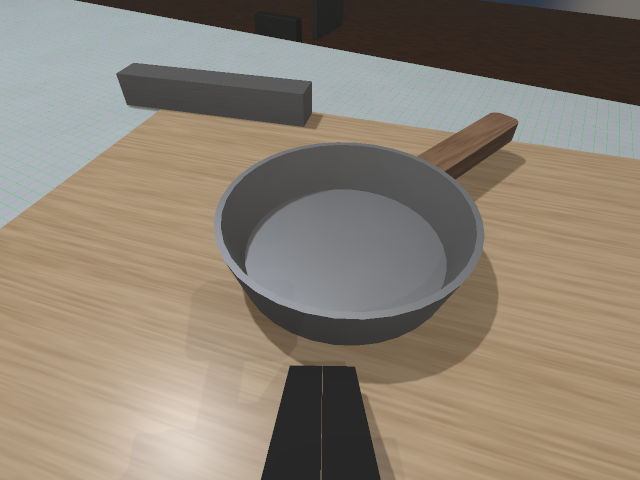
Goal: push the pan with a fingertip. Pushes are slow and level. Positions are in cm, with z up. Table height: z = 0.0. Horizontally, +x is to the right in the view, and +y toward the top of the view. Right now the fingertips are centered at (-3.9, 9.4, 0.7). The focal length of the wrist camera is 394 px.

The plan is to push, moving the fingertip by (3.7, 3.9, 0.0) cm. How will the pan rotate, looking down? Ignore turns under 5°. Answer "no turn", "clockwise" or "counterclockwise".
counterclockwise

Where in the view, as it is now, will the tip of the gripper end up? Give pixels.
(398, 310)

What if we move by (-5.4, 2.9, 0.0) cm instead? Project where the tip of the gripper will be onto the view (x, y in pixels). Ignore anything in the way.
(204, 328)
